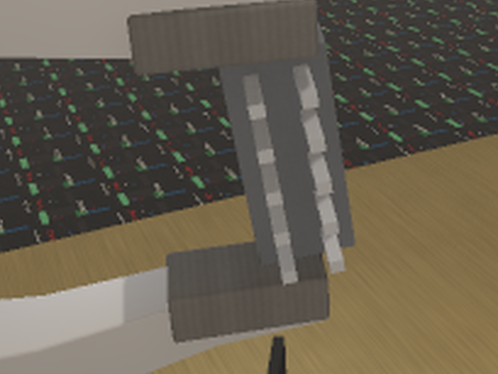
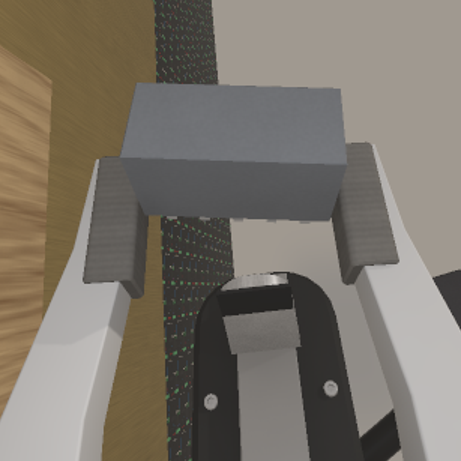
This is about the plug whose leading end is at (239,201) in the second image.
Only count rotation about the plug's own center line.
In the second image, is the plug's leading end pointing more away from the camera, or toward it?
away

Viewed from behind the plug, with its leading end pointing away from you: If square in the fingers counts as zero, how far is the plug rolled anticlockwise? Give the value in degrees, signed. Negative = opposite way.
-6

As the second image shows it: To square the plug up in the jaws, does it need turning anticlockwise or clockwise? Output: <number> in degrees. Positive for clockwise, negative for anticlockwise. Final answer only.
-6

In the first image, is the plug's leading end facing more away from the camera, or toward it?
toward

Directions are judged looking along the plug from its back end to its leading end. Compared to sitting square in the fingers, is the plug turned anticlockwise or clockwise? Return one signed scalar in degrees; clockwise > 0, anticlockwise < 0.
6
